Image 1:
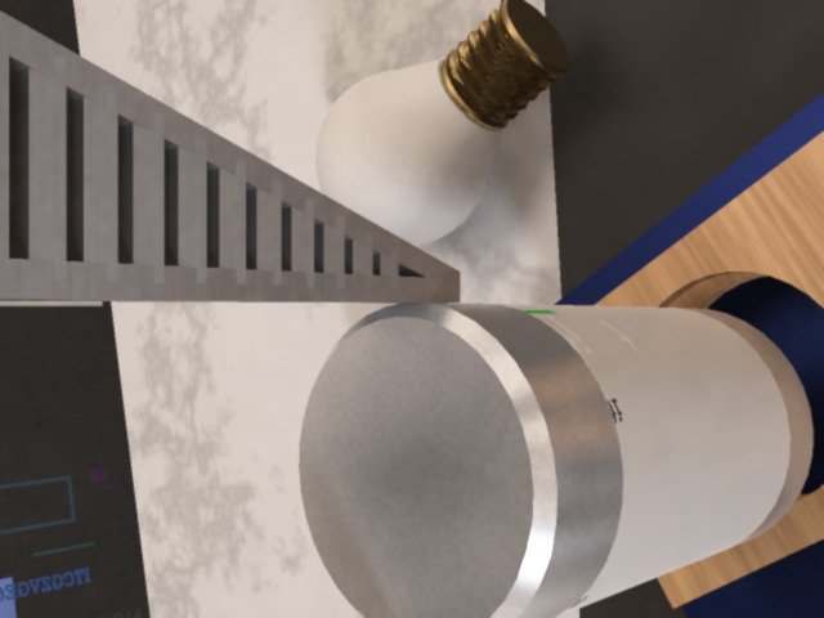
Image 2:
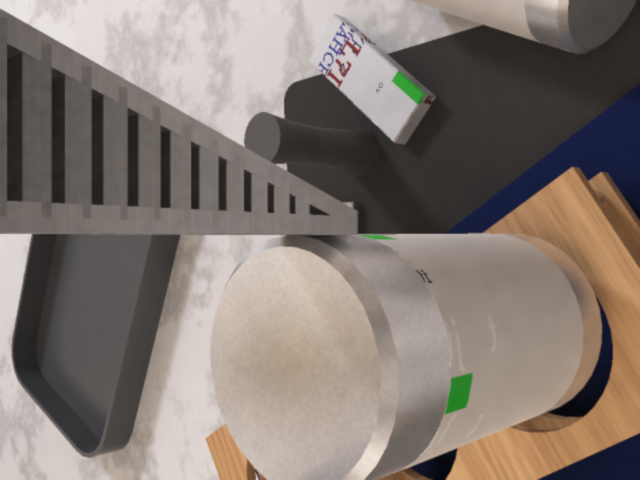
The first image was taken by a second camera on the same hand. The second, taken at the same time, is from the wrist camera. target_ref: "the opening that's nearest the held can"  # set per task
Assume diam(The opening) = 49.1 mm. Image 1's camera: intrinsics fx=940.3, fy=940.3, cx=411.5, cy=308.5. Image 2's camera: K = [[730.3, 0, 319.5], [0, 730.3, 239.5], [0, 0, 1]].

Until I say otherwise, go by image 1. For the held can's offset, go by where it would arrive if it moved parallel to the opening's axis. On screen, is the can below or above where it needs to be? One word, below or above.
below

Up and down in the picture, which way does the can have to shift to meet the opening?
Up

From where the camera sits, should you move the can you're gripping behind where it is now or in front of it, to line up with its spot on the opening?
In front

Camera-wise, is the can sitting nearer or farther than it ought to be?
farther
